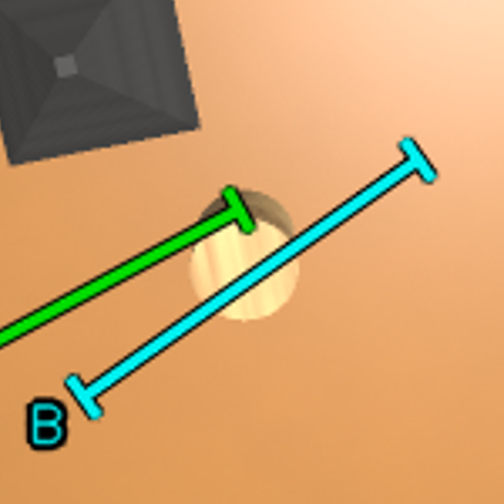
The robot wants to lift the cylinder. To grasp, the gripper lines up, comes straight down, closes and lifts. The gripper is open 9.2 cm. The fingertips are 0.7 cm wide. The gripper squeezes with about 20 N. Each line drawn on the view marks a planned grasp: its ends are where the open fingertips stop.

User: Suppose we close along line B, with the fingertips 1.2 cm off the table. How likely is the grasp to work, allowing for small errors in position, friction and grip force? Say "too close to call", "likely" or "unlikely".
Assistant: likely
